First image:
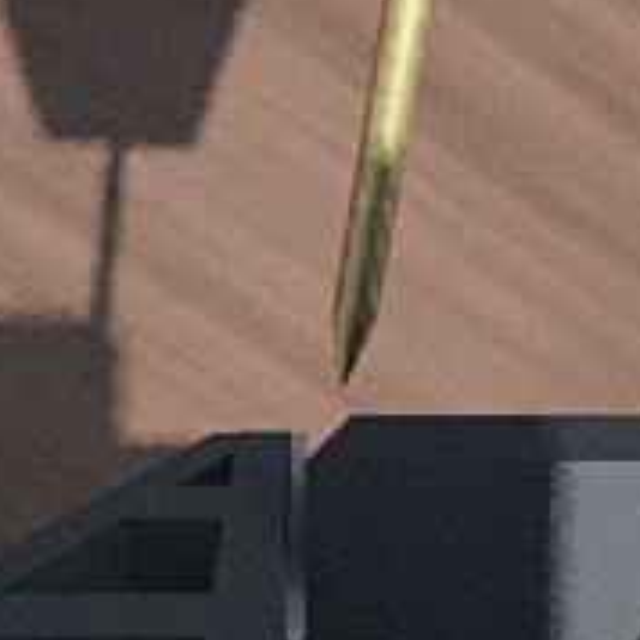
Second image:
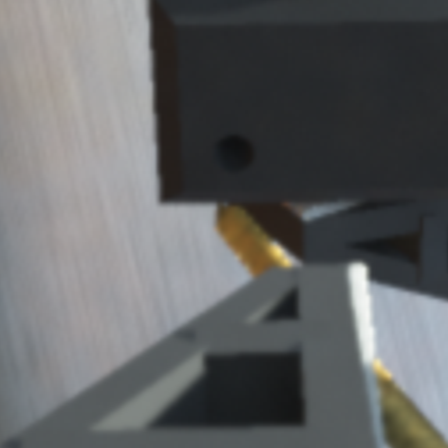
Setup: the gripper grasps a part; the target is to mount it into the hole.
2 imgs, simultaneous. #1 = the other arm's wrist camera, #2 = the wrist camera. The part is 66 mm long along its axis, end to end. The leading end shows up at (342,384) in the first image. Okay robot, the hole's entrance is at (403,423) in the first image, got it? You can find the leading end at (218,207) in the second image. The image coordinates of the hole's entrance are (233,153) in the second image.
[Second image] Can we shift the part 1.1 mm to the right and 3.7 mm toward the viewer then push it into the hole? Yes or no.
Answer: No. Tilt the part's tail end 15° to the left and 11° away from the viewer, pivoting on its leading end. Then make that move, and push it straight in.
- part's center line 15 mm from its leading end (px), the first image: (385,139)
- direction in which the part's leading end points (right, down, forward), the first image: [-0.16, 0.94, 0.29]
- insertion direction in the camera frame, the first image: [0.00, 1.00, 0.02]
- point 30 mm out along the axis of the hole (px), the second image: (228,353)
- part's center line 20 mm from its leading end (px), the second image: (288,290)
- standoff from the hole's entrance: 2.4 mm
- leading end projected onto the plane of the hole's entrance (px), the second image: (219,193)
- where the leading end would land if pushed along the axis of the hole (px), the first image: (342,424)
